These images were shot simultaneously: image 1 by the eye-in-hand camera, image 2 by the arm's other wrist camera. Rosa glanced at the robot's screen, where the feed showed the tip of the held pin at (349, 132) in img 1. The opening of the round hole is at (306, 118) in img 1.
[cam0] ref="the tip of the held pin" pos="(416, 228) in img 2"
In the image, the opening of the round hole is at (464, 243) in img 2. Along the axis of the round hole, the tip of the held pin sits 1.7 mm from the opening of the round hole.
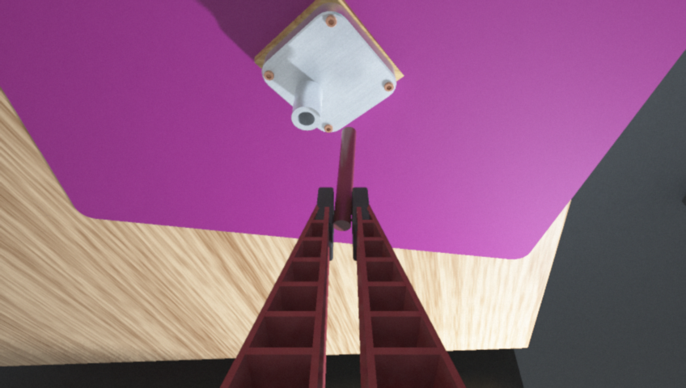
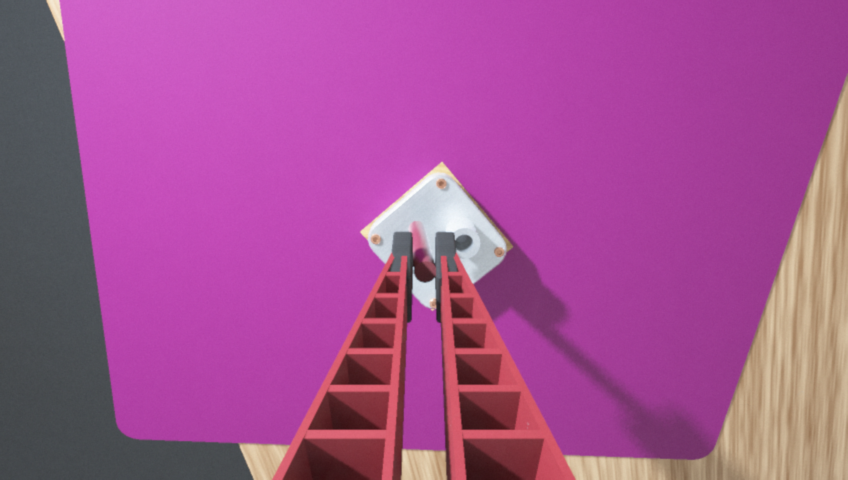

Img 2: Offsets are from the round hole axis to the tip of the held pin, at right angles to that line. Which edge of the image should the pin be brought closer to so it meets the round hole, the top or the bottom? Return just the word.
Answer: bottom
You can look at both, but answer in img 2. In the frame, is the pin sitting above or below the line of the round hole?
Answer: Above
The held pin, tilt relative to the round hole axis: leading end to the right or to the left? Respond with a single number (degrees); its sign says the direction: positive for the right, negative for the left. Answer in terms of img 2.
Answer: -3
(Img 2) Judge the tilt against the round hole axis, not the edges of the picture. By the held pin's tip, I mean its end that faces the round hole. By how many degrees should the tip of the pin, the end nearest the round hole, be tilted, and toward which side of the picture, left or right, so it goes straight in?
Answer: 3° to the right
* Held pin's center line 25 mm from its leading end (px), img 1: (346, 167)
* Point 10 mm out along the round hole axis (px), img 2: (466, 249)
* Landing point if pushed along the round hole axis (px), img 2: (417, 227)
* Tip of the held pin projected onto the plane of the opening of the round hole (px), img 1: (349, 130)
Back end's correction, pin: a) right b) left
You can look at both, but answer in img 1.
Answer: a
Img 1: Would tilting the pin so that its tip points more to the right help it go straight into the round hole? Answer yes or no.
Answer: no
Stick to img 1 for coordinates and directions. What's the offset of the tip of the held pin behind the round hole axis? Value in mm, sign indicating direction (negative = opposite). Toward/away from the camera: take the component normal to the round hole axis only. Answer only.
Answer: +5.8
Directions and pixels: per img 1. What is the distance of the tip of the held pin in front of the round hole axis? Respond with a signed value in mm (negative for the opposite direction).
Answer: -5.8
